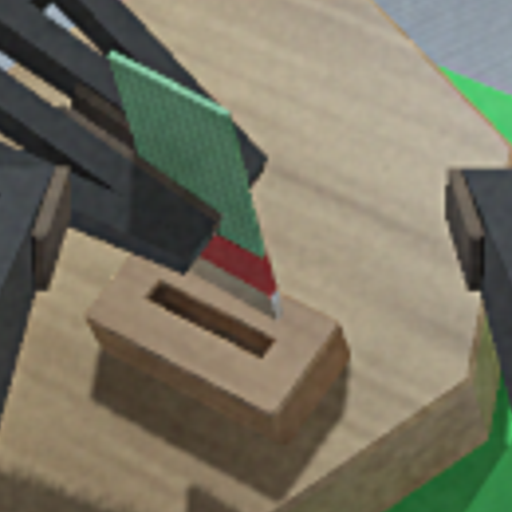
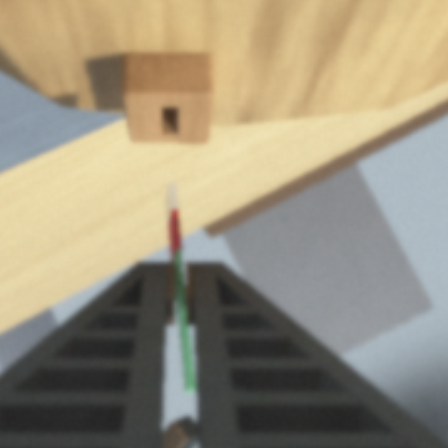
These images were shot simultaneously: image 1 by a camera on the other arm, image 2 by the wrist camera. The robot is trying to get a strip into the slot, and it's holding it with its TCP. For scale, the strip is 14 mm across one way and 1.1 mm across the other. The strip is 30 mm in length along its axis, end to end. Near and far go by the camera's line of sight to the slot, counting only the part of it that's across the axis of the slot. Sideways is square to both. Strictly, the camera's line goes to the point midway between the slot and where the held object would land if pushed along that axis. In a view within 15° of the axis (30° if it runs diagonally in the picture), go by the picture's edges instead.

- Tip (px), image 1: [226, 287]
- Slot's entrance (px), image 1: [209, 318]
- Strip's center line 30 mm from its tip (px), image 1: [168, 84]
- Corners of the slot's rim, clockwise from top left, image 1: [159, 281], [274, 339], [261, 357], [145, 298]
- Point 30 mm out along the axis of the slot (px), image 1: [131, 154]
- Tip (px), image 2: [170, 192]
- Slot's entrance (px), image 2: [168, 122]
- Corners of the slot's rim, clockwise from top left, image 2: [159, 107], [176, 107], [176, 135], [161, 135]
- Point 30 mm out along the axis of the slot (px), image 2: [167, 322]
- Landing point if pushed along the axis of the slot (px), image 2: [170, 131]
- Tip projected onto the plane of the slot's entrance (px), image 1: [248, 336]

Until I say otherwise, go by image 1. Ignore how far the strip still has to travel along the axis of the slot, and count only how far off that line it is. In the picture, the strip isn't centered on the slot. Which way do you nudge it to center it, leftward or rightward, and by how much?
Leftward, 3.0 mm

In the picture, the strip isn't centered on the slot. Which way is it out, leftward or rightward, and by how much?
Rightward, 3.0 mm

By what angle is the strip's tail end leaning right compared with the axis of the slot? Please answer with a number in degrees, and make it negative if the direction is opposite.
5

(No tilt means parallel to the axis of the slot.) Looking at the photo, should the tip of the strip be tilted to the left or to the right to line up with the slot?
To the right.

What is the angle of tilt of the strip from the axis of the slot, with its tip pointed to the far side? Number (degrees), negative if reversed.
-3

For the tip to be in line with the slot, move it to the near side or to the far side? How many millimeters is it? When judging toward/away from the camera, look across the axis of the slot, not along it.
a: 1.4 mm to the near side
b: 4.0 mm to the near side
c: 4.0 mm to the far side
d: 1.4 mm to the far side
c

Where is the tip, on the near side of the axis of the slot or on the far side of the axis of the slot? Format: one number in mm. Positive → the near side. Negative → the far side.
4.0

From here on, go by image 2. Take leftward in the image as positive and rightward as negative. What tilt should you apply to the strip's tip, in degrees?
-6°

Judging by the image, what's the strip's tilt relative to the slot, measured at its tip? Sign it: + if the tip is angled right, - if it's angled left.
-6°
